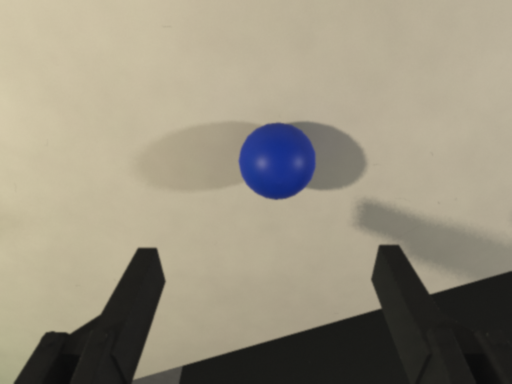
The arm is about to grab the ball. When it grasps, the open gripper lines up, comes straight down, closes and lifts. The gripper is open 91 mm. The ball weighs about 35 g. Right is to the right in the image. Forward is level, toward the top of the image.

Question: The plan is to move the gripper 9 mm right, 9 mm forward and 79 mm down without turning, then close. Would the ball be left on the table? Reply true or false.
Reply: false

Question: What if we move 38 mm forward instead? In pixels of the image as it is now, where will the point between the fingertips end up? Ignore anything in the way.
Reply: (269, 188)

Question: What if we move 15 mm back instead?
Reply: (266, 287)

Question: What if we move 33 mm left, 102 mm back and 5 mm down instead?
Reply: (210, 377)

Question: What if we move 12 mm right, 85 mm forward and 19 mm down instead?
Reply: (305, 40)
